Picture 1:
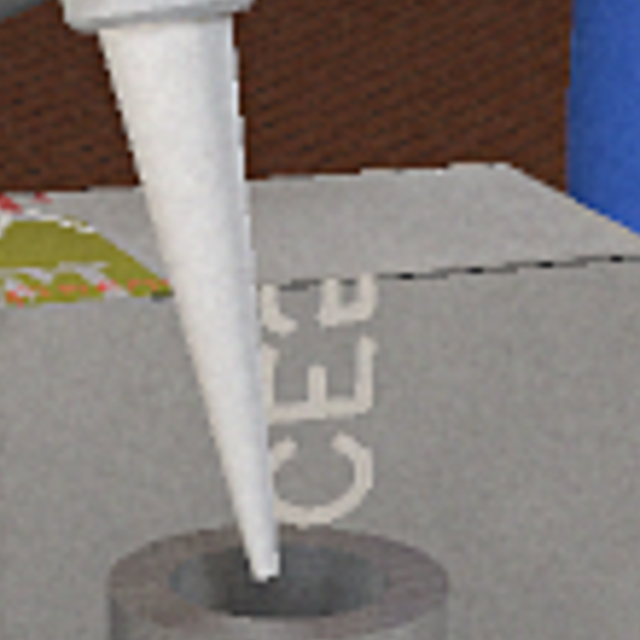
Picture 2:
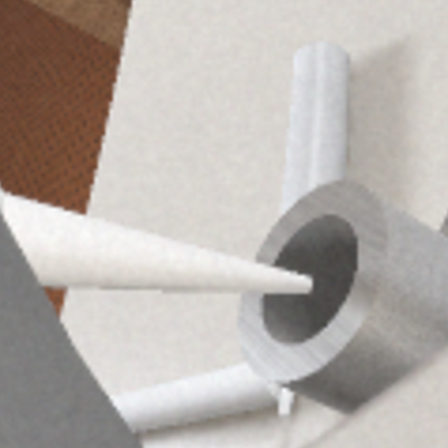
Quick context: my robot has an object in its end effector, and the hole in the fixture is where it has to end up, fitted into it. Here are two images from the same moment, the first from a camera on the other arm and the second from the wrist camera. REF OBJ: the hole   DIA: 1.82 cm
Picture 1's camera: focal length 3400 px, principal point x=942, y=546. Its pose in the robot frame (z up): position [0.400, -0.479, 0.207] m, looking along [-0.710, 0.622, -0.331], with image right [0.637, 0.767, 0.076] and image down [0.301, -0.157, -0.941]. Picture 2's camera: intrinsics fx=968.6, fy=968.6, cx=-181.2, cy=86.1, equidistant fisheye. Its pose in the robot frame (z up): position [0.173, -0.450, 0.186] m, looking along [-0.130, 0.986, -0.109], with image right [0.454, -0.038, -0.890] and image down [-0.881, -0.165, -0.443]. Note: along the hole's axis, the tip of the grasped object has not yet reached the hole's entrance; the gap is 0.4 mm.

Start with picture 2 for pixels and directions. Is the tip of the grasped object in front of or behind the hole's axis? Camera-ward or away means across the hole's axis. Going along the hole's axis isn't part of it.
In front
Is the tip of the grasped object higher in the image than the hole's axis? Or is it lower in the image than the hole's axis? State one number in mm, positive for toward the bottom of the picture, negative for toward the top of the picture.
0.7
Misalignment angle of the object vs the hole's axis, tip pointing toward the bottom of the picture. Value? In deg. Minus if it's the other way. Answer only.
-15
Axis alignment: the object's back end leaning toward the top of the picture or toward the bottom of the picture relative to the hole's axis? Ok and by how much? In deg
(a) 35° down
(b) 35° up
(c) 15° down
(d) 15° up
c
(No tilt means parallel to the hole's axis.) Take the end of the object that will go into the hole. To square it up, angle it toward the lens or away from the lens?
Toward the lens
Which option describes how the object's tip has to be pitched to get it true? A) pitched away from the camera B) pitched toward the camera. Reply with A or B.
B
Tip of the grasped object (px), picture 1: x=266, y=575
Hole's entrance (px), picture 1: x=280, y=580
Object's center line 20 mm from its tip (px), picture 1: x=223, y=338
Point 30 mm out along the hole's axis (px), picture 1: x=284, y=230
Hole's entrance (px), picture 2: x=308, y=279
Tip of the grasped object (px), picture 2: x=307, y=284
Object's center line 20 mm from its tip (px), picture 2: x=180, y=267
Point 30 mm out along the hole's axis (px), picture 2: x=130, y=185
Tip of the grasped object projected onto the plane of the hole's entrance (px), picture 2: x=309, y=286
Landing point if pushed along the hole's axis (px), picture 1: x=266, y=580
